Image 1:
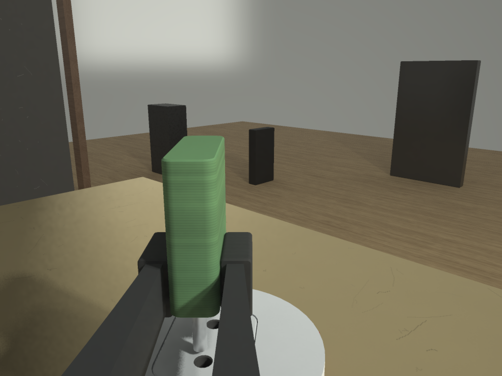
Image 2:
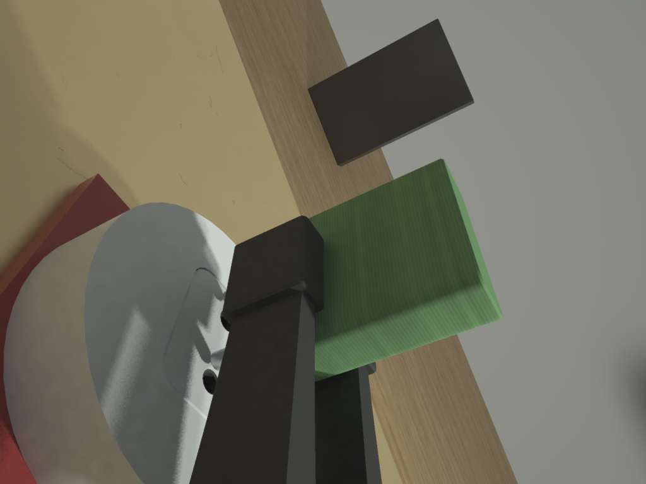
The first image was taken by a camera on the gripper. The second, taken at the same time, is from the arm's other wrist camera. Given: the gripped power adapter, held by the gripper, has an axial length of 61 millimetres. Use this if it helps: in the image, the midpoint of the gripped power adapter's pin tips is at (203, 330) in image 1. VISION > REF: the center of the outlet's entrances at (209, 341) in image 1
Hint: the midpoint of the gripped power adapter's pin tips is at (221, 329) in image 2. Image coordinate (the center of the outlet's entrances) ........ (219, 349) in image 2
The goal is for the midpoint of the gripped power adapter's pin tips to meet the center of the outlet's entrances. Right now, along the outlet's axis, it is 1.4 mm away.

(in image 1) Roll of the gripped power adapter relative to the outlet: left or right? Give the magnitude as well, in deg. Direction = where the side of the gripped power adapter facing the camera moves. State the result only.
right, 5°
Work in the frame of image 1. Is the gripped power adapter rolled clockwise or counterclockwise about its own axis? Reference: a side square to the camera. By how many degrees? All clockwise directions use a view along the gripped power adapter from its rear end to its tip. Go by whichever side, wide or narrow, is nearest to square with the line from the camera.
clockwise, 7°
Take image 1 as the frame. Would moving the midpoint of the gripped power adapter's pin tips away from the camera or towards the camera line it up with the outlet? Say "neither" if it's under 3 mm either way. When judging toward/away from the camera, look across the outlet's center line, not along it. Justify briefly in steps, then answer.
Image 1: tip at (203, 330), outlet at (209, 341)
Image 2: tip at (221, 329), outlet at (219, 349)
Let g be the gap along the axis, d the offset away from image 1's camera, and s the offset to the right in image 1
s ≈ -1.7 mm
In image 1 it looks 3.6 mm out along the axis: 0.81 g + 0.59 d = 3.6
In image 2 it looks -4.3 mm across the axis (down is positive): -0.77 d + 0.63 s = -4.3
Solving: g = 1.4 mm, d = 4.2 mm
Answer: towards
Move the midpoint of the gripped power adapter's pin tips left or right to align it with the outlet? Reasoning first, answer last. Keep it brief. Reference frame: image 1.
Tip at (203, 330), outlet at (209, 341)
Gap along the axis ≈ 1.4 mm
Pushed straight in, it lands at (203, 333)
Its miss has a component of 5.1 px left
Scale that way ≈ 3.1 px/mm
Offset = 5.1 / 3.1 = 1.6 mm
Answer: right
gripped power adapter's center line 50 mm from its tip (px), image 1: (198, 183)
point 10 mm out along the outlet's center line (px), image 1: (208, 314)
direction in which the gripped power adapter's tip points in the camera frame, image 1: [0.00, 0.96, 0.27]
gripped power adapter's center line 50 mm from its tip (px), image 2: (417, 250)
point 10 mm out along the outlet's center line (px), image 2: (255, 335)
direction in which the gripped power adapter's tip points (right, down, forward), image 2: [-0.87, 0.38, 0.32]
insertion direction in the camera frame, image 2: [-0.87, 0.38, 0.32]
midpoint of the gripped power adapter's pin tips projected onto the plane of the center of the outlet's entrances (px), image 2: (216, 331)
